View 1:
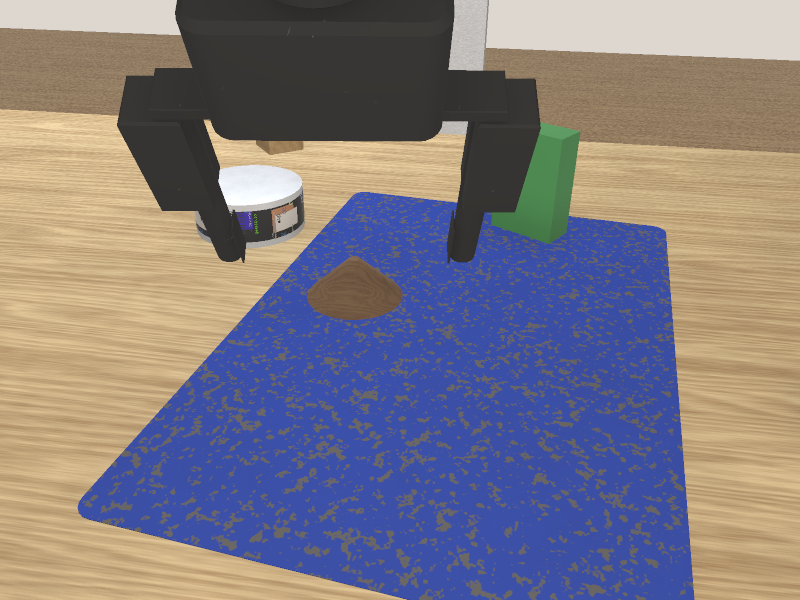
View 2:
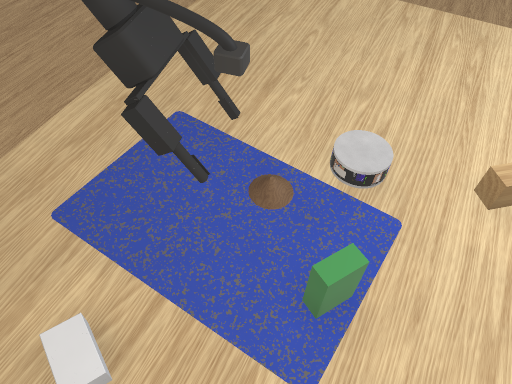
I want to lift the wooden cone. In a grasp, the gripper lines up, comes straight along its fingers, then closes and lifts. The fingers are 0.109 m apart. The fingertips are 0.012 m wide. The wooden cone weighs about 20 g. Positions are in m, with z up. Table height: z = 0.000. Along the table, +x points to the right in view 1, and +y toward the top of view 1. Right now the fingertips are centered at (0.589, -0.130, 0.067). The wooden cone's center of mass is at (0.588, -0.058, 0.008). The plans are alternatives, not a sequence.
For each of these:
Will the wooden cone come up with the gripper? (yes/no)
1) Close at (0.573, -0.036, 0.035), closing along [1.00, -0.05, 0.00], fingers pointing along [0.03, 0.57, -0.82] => no
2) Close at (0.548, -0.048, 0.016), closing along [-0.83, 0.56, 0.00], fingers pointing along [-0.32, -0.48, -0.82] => no
